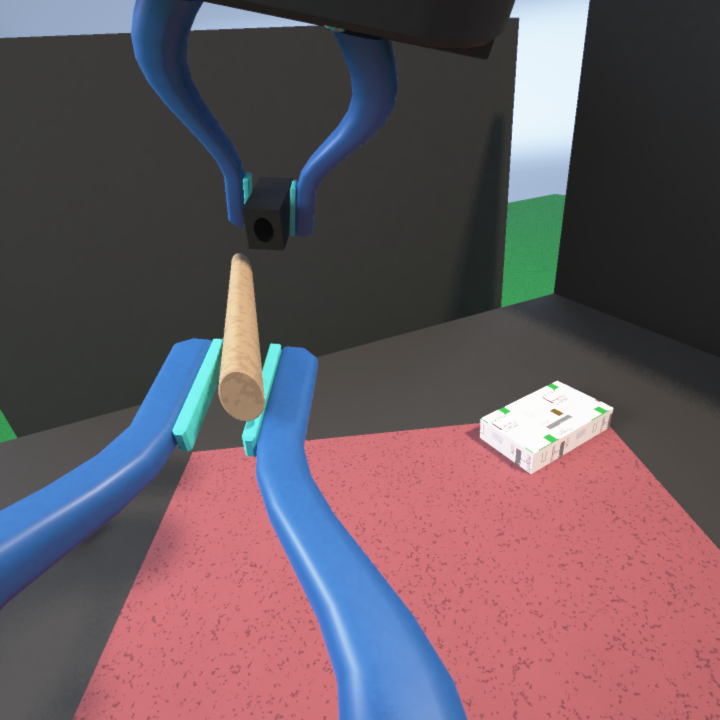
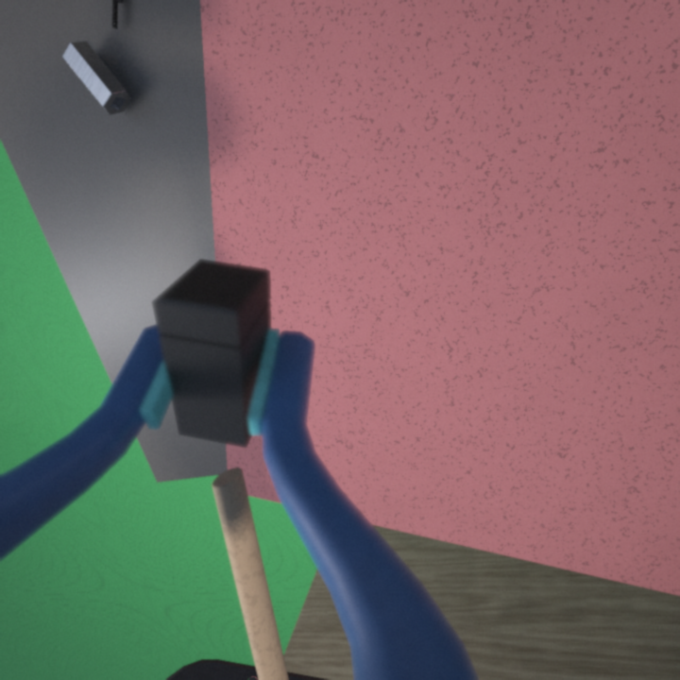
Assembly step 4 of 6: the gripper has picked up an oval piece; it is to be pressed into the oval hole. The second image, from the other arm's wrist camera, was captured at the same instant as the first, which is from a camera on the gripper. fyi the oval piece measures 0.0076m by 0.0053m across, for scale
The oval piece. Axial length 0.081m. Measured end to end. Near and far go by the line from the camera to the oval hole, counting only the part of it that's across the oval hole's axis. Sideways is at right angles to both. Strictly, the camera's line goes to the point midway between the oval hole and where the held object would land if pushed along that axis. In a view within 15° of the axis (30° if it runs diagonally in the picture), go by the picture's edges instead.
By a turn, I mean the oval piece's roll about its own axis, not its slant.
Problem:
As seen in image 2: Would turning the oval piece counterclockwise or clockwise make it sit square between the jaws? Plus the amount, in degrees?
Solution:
Counterclockwise, 19.8°
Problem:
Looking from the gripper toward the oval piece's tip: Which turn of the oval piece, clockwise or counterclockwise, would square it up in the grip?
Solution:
Clockwise
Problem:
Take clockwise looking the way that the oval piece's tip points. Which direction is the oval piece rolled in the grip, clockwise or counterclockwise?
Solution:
Counterclockwise
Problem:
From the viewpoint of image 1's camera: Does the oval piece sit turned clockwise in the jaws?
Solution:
No
